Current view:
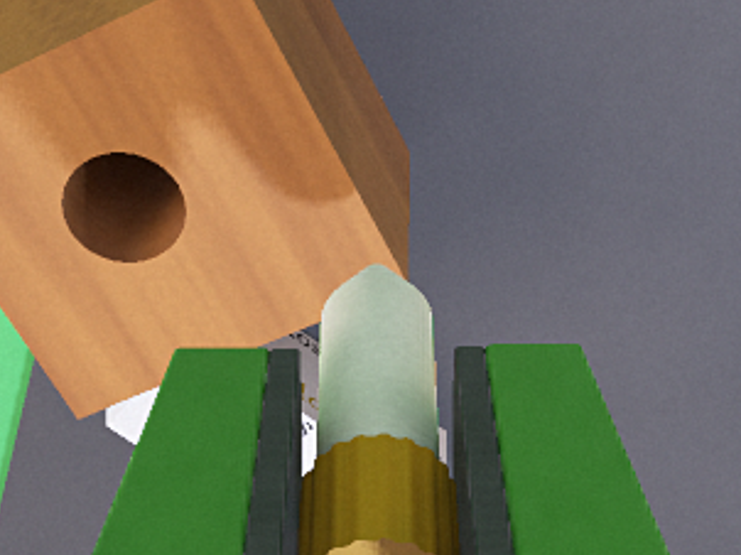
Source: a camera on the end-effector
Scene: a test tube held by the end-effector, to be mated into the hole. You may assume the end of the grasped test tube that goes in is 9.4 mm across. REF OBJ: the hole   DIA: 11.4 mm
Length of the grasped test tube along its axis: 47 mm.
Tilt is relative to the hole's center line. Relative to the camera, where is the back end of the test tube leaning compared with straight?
Toward the camera

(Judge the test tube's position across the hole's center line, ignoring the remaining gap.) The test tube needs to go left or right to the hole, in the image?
Left

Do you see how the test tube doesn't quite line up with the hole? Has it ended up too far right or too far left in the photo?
It's ended up too far right.

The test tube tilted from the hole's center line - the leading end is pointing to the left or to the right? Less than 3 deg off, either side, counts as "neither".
neither
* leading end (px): (376, 275)
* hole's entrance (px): (123, 208)
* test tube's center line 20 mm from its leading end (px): (377, 396)
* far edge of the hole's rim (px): (119, 261)
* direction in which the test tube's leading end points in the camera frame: [0.03, -0.60, 0.80]
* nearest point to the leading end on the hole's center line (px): (111, 267)
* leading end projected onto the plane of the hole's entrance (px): (378, 215)
